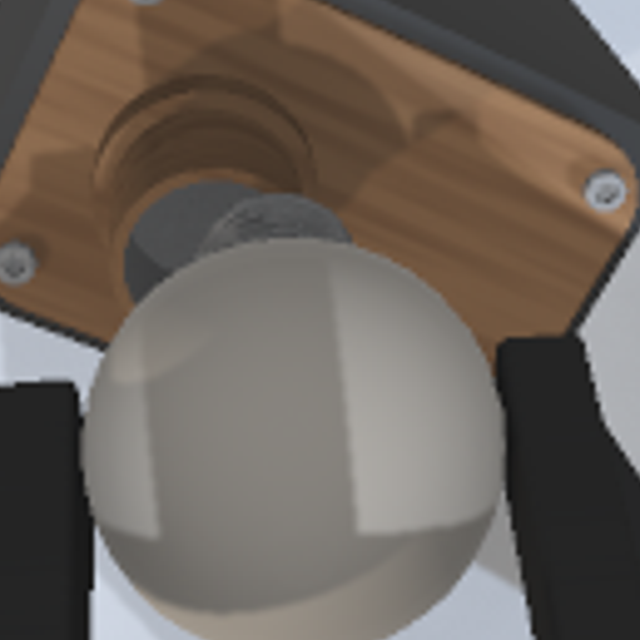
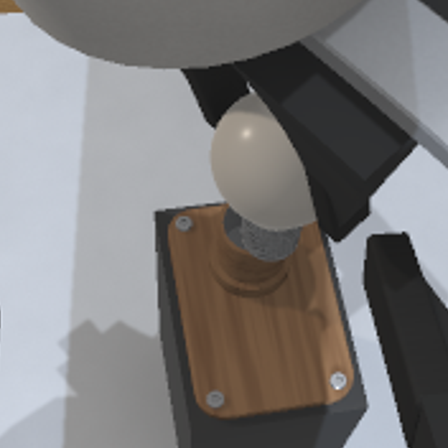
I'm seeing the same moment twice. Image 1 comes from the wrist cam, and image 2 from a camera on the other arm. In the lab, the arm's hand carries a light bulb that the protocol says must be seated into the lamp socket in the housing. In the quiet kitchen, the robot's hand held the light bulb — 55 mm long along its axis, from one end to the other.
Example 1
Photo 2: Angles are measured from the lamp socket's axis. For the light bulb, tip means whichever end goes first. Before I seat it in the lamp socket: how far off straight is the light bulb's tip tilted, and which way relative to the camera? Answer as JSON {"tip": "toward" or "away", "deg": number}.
{"tip": "toward", "deg": 2}

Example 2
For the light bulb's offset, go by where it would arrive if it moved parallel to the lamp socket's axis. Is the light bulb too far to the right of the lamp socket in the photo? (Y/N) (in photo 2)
Y

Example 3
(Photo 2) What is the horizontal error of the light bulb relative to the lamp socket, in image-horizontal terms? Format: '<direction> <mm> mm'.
right 5 mm

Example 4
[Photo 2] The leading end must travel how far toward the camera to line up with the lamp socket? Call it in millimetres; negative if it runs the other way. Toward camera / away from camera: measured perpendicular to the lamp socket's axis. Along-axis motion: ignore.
-4

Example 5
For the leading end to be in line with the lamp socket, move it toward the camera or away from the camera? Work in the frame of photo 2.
Away

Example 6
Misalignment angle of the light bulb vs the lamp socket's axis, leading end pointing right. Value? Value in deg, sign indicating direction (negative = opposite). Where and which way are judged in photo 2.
1

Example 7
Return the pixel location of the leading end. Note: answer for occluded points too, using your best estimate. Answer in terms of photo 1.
(277, 266)

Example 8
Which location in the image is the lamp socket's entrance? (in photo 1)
(213, 264)

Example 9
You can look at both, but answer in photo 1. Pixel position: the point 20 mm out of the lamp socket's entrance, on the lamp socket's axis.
(224, 353)

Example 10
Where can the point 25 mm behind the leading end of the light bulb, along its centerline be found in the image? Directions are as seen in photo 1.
(287, 378)

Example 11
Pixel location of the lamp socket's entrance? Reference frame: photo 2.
(255, 223)

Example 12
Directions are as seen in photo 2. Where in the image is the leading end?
(270, 236)

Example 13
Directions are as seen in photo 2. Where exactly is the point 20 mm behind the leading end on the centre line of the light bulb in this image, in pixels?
(275, 197)

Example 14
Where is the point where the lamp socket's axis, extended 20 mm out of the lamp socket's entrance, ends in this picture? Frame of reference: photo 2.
(261, 186)

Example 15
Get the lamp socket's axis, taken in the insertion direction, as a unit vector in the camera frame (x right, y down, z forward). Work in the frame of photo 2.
[-0.01, 0.36, 0.93]

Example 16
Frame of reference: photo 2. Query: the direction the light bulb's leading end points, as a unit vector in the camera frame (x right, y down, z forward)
[0.01, 0.40, 0.91]

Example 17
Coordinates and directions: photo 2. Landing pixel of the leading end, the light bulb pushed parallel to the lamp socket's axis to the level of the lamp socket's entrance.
(269, 239)

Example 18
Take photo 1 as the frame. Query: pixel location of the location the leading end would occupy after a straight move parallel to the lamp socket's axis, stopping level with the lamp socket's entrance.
(276, 260)
